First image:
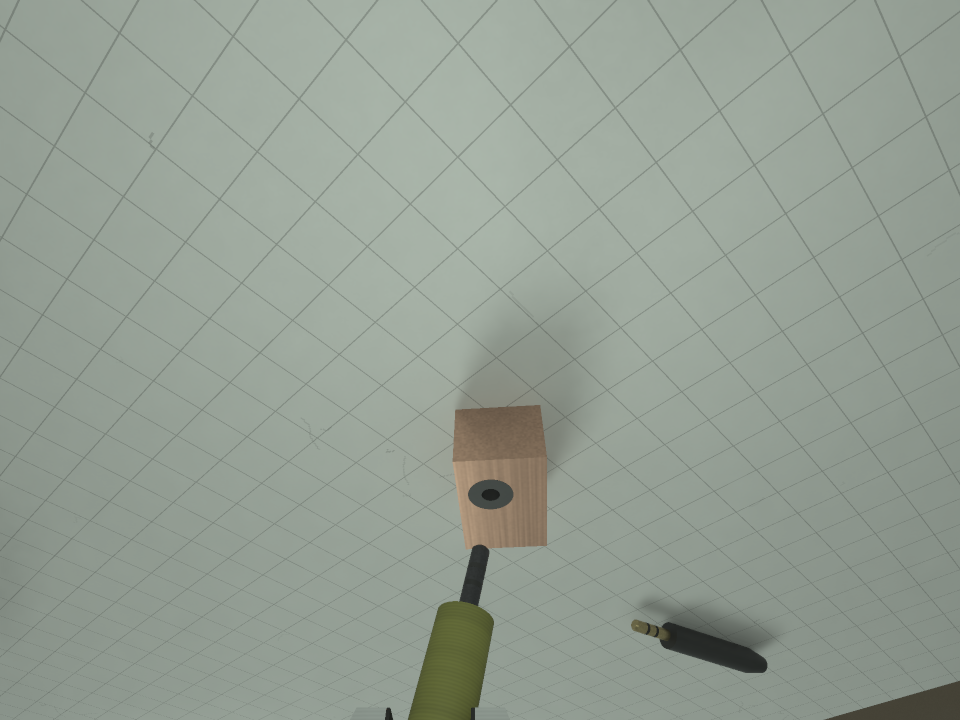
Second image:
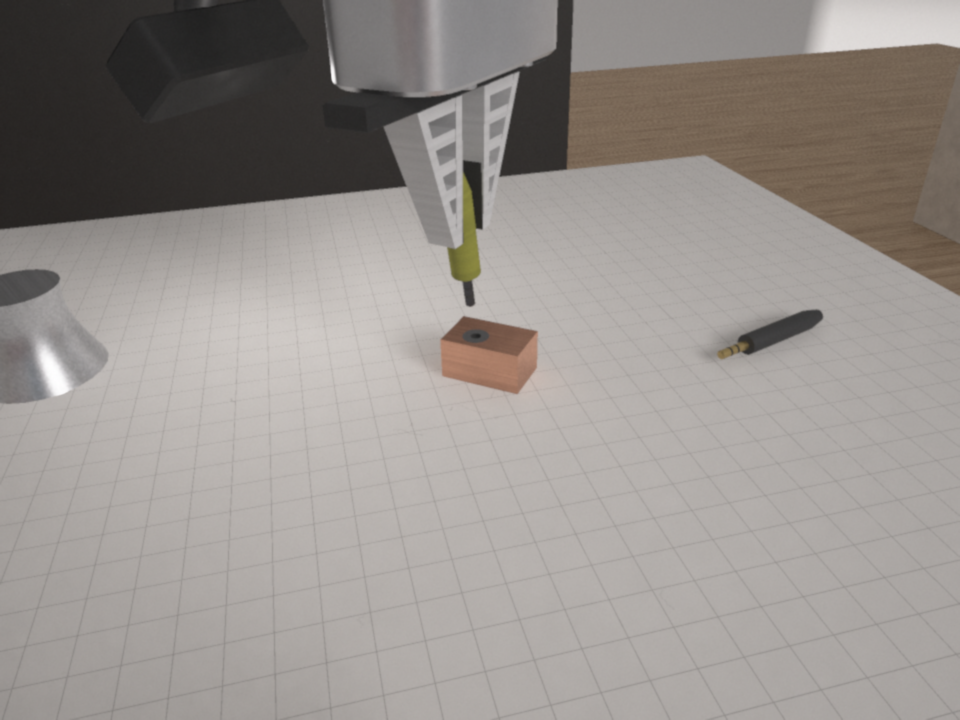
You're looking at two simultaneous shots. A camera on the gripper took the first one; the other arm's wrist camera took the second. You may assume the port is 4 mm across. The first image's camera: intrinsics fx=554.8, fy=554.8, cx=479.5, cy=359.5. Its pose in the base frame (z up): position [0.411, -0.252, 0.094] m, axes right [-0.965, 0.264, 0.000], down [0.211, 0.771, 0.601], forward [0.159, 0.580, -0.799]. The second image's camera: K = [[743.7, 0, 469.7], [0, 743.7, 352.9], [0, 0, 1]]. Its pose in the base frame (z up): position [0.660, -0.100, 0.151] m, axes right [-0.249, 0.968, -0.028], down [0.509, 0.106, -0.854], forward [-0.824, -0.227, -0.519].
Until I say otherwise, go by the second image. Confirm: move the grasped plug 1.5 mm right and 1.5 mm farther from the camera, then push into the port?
Not yet. Swing the grasped plug's back end 5 degrees right and 11 degrees farther from the camera, pivoting on its tip. Then make that move, and push it straight in.

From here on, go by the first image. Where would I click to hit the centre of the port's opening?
(490, 494)

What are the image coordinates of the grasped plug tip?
(481, 548)

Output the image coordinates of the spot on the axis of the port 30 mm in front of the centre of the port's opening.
(493, 633)

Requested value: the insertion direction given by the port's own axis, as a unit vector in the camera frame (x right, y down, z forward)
[0.00, -0.60, 0.80]

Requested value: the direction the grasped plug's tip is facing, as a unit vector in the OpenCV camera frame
[0.20, -0.61, 0.77]

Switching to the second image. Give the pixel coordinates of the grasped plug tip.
(470, 304)

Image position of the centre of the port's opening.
(475, 336)

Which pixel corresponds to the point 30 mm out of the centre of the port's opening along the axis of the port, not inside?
(473, 260)

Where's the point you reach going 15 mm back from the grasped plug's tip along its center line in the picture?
(465, 270)

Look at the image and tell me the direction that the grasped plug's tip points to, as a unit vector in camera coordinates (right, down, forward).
[0.11, 0.74, 0.66]

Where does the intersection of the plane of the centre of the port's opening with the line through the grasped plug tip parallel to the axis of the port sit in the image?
(471, 338)

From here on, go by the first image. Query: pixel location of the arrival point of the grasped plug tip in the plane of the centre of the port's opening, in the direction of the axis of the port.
(481, 492)

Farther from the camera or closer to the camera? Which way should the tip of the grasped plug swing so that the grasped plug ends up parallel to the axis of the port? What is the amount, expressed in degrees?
1 degree farther
